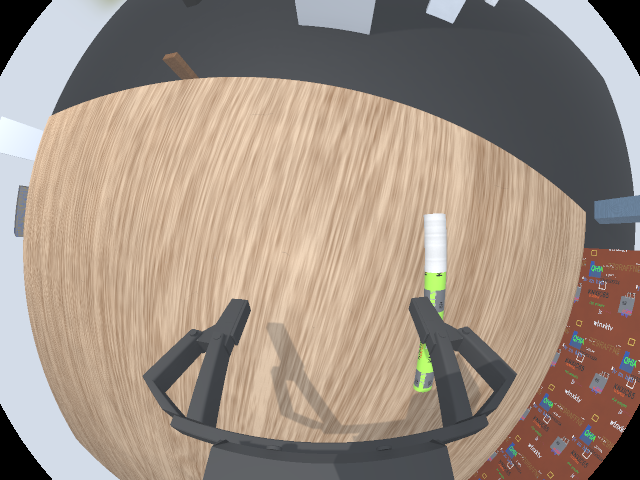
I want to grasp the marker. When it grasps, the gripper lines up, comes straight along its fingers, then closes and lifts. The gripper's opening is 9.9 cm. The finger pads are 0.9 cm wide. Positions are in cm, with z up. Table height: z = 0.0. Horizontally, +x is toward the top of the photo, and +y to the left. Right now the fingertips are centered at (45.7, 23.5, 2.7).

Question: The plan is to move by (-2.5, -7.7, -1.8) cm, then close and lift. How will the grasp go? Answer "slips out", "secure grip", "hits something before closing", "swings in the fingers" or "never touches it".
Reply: secure grip
